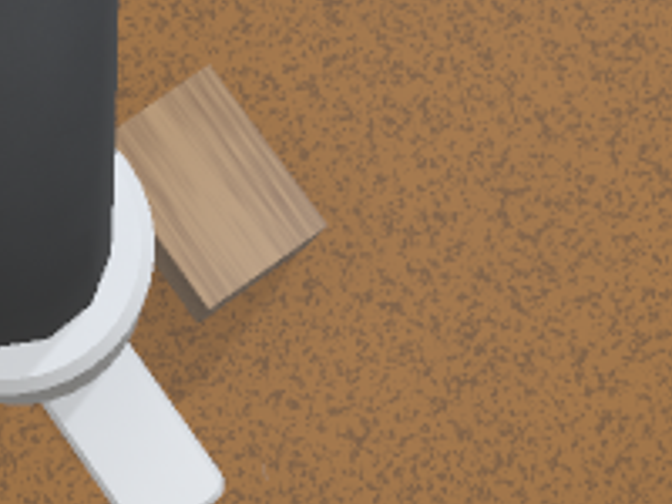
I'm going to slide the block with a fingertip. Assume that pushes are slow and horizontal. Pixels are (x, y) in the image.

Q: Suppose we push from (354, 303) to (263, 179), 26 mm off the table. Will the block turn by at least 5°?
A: Yes
